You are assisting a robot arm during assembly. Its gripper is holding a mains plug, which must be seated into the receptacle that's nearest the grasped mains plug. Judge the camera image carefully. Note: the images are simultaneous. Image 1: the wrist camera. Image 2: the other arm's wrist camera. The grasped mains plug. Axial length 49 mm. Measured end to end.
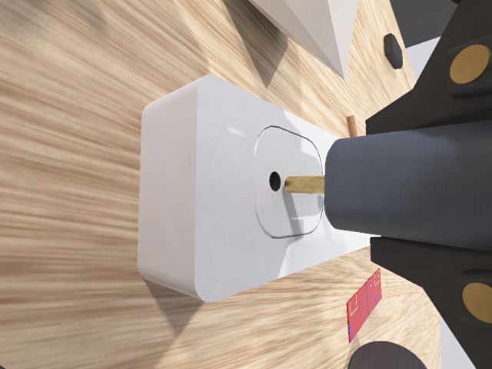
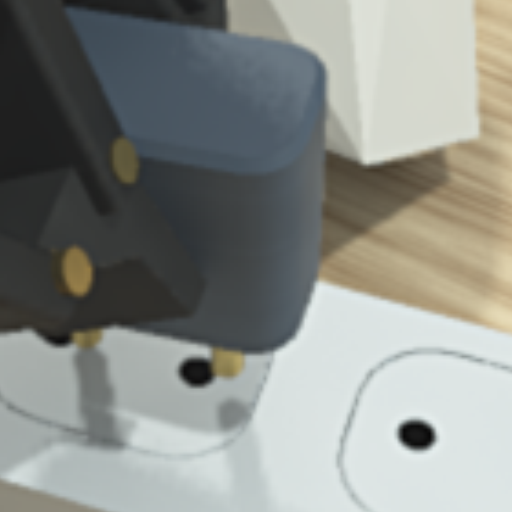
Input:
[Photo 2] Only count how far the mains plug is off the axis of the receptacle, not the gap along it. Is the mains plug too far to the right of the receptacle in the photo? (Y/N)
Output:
Y
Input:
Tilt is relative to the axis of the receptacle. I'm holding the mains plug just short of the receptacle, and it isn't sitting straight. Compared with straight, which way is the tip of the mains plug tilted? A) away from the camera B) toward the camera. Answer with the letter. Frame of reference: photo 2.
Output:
A
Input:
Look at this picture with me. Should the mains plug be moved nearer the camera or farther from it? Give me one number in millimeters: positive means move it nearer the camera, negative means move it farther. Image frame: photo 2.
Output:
-1 mm
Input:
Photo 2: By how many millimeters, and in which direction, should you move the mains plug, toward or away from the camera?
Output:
1 mm away from the camera
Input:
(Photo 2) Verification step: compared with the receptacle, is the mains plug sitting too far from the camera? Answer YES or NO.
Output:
NO
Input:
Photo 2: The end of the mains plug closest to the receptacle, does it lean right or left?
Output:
It leans right.
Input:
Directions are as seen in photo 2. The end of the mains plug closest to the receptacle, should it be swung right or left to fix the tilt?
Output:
It should be swung left.
